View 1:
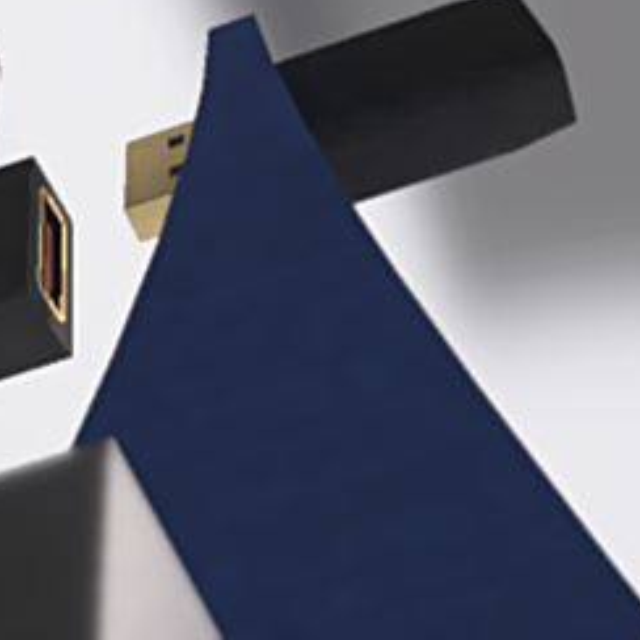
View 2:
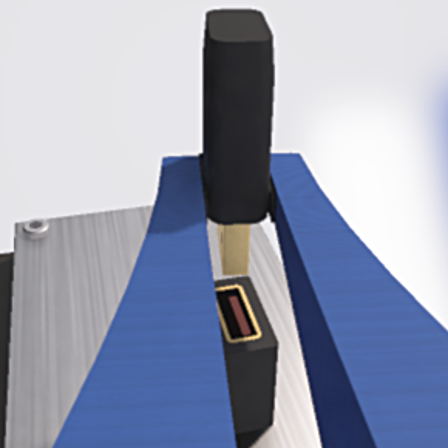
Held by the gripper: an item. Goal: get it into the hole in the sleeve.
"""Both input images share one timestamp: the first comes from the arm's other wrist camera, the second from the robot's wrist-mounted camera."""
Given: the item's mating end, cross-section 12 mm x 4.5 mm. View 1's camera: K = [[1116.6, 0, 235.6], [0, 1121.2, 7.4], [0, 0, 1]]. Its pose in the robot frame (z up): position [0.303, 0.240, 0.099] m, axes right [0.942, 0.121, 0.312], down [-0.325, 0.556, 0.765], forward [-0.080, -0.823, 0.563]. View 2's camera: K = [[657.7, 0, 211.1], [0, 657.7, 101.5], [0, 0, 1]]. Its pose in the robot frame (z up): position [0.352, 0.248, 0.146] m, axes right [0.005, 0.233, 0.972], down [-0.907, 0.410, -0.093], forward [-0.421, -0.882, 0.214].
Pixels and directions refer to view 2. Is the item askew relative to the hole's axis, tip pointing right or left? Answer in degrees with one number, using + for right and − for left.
0
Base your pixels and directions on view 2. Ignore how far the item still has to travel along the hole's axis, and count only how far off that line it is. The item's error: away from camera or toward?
Away from the camera.
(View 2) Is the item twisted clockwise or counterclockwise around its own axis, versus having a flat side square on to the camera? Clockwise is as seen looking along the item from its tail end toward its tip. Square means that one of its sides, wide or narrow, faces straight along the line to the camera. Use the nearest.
Counterclockwise
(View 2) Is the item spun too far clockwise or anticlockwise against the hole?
clockwise
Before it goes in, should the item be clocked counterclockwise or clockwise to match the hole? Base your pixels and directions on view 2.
counterclockwise
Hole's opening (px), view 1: (52, 252)
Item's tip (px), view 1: (131, 191)
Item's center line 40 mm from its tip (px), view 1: (515, 62)
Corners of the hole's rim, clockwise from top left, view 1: (43, 190), (62, 222), (61, 318), (40, 285)
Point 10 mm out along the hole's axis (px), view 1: (149, 219)
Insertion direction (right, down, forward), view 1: [-0.94, 0.32, 0.08]
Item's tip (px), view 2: (232, 254)
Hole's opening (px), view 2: (234, 312)
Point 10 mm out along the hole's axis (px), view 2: (236, 266)
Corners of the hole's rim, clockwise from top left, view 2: (213, 291), (238, 287), (258, 335), (230, 340)
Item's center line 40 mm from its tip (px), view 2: (237, 41)
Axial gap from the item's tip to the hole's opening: 8.1 mm
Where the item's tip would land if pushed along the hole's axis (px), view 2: (231, 290)
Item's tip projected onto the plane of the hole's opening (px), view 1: (56, 216)
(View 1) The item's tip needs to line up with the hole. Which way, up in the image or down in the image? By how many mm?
Down, 3.2 mm
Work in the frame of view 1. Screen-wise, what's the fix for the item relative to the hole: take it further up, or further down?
Take it further down on the screen.
